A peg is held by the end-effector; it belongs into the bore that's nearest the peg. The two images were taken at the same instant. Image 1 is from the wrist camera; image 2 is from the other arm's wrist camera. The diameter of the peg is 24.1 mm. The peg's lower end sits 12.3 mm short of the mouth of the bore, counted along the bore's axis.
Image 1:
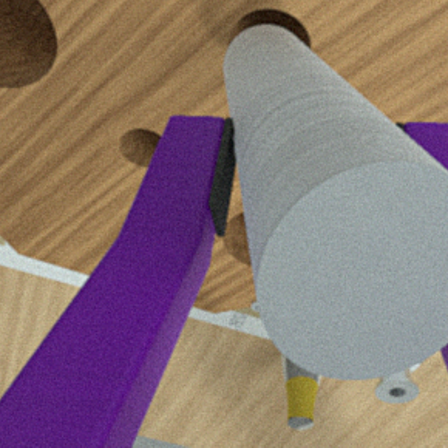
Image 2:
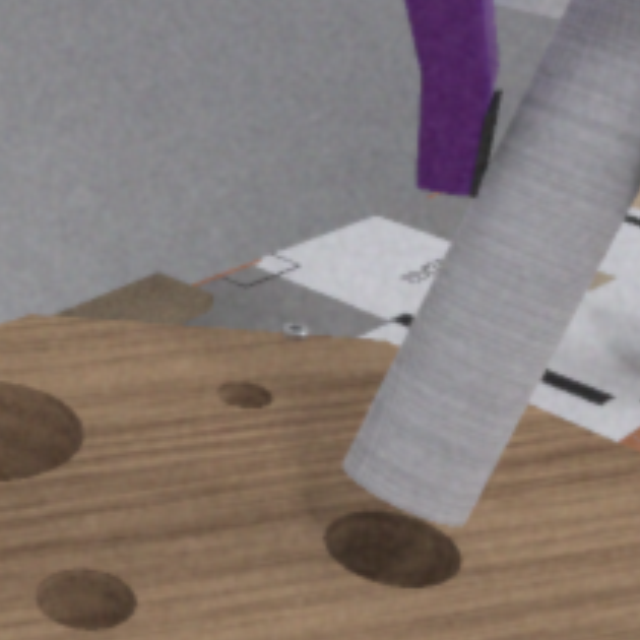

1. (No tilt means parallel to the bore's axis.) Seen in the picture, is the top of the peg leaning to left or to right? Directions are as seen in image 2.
right

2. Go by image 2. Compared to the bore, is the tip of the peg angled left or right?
Left.

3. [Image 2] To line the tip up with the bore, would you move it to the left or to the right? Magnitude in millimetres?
0.0 mm

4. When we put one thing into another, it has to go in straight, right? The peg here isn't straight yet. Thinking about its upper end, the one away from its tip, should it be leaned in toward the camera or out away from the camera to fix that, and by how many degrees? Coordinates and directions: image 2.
In toward the camera, 16 degrees.
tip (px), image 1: (266, 66)
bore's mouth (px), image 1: (270, 46)
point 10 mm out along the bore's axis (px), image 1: (266, 62)
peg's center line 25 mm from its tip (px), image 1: (278, 89)
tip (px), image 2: (403, 492)
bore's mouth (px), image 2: (392, 547)
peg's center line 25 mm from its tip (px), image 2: (465, 370)
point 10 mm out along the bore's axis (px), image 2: (401, 502)
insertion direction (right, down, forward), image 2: [-0.05, 0.88, 0.48]
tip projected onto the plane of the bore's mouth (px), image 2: (392, 547)
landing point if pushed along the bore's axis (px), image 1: (270, 46)
